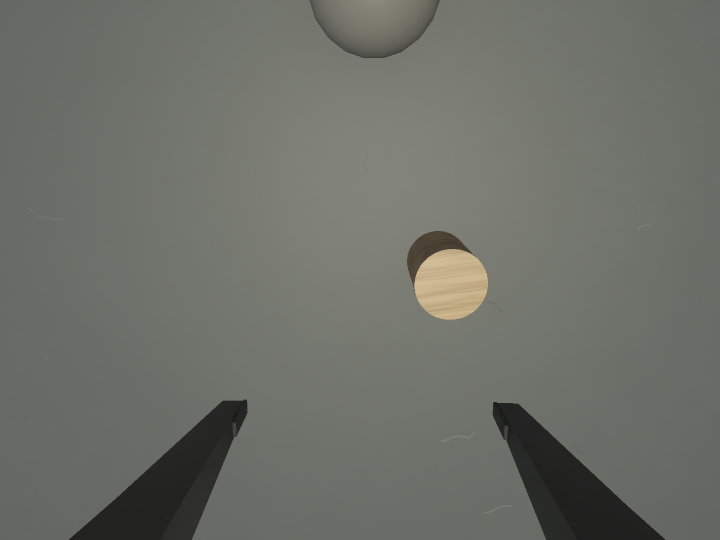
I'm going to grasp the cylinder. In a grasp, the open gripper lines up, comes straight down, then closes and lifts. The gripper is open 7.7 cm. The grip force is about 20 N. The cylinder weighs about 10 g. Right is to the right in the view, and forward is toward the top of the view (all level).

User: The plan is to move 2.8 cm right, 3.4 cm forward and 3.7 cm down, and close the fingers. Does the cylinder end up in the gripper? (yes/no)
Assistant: yes

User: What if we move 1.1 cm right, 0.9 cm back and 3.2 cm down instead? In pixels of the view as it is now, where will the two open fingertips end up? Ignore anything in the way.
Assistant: (297, 387) and (502, 389)
